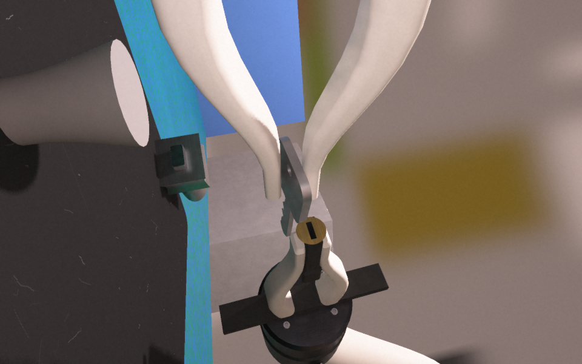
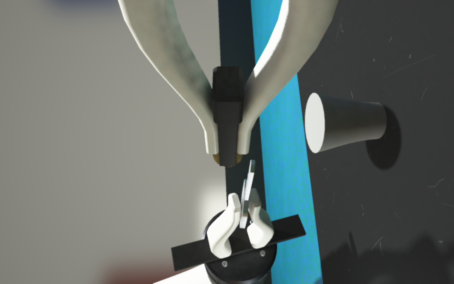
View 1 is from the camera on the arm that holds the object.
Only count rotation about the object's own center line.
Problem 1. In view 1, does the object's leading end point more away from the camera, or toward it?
away

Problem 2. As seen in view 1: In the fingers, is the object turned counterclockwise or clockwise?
counterclockwise

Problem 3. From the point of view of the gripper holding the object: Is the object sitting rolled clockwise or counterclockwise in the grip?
counterclockwise

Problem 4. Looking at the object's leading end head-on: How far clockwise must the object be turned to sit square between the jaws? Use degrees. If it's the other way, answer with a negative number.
-20

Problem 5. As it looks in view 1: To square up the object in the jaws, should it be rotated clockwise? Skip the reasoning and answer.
yes
